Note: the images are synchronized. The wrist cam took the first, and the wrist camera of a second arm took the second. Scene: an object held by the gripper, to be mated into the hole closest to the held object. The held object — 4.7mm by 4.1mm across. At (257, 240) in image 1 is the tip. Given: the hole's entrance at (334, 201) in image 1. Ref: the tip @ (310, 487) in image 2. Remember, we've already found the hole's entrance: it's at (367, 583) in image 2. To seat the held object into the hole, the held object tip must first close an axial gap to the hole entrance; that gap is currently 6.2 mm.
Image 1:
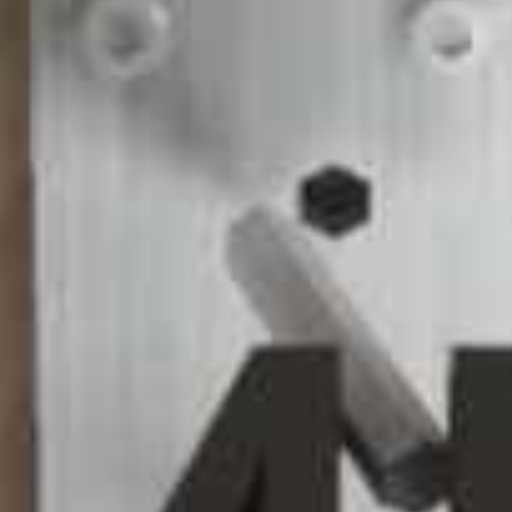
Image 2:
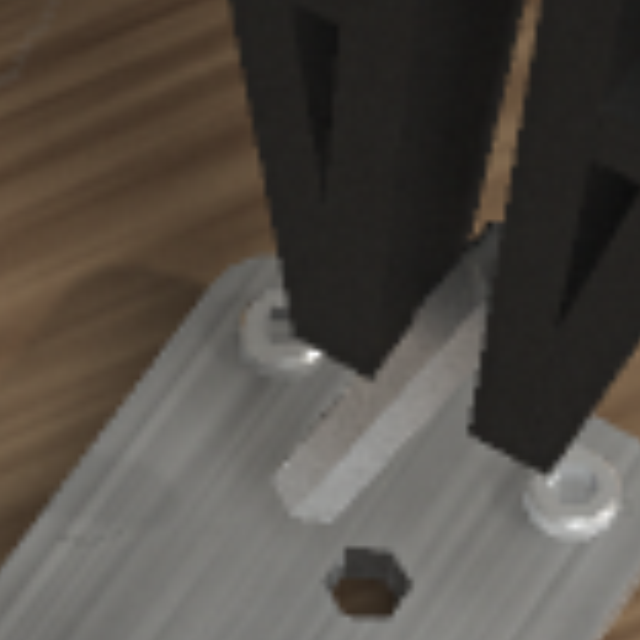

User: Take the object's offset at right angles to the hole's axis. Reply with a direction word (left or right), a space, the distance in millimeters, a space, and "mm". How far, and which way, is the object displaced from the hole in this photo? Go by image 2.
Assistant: left 4 mm
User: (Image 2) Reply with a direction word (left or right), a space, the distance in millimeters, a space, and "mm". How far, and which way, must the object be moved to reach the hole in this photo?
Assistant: right 4 mm
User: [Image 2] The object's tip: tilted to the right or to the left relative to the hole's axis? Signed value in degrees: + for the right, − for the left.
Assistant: -15
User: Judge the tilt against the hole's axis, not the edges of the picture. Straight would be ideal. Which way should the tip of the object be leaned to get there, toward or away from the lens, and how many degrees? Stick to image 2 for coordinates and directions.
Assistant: Toward the lens, 7°
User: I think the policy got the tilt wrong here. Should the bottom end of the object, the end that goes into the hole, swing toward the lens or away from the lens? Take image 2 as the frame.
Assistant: toward
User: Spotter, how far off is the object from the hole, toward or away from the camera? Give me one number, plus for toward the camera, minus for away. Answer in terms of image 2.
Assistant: -2 mm
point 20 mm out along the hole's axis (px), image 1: (332, 346)
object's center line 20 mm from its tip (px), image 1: (357, 387)
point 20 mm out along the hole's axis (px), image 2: (400, 395)
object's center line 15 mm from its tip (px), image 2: (401, 385)
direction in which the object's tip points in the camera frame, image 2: [-0.23, 0.21, 0.95]
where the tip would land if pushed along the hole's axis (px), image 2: (303, 542)
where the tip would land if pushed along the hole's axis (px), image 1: (260, 198)
